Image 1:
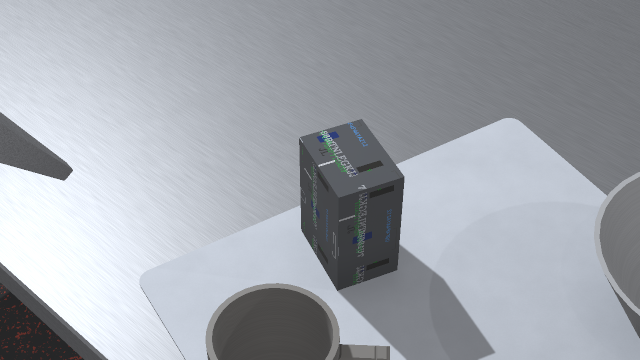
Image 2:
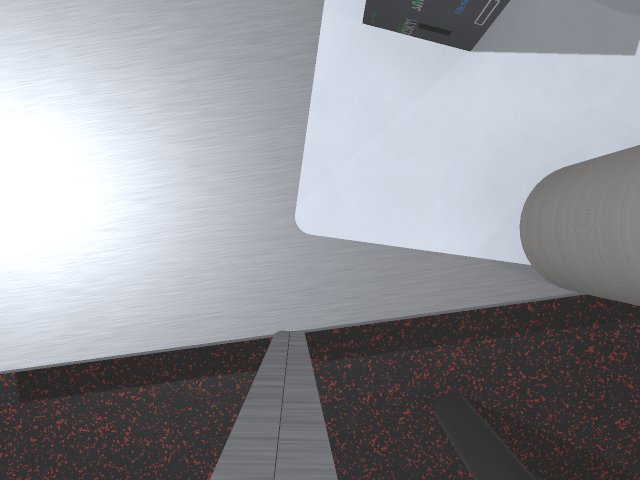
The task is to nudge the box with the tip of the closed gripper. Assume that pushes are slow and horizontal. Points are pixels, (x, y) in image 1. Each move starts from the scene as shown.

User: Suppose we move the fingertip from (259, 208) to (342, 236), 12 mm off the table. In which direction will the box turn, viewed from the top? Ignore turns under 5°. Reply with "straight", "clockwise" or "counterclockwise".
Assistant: clockwise

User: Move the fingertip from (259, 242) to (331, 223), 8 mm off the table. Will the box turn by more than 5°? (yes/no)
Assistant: yes
